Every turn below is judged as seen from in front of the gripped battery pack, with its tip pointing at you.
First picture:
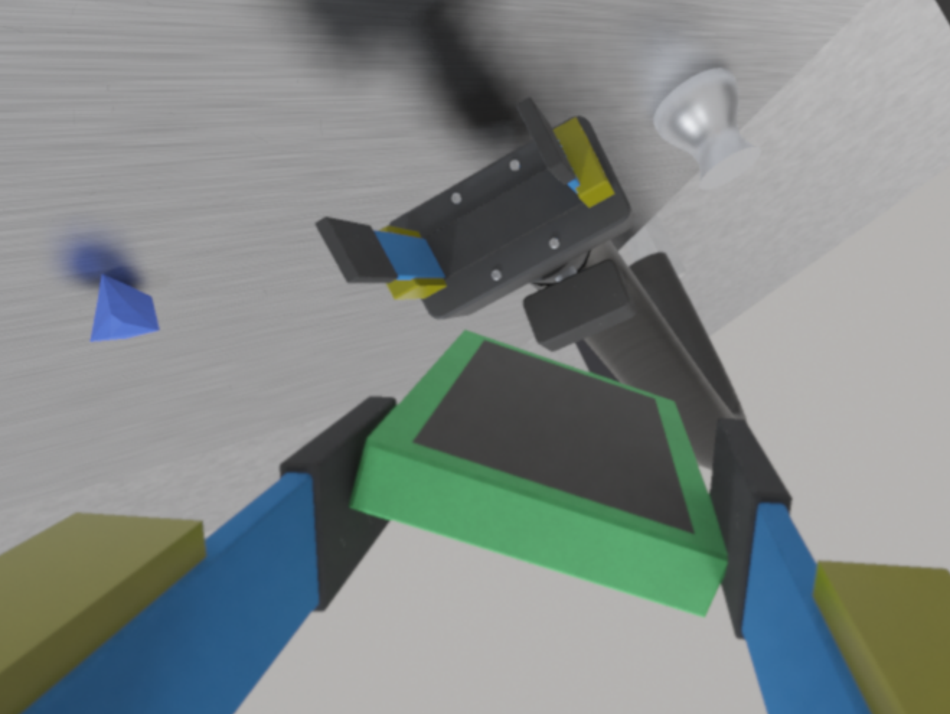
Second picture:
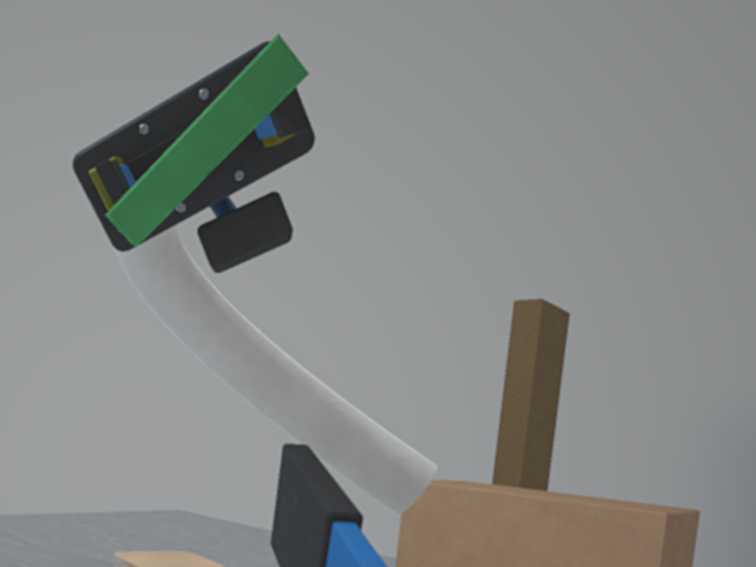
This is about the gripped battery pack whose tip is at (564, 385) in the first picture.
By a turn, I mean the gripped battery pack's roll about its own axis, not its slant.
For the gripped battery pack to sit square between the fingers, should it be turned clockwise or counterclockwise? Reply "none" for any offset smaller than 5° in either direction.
Clockwise
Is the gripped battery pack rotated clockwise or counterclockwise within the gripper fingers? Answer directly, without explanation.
Counterclockwise
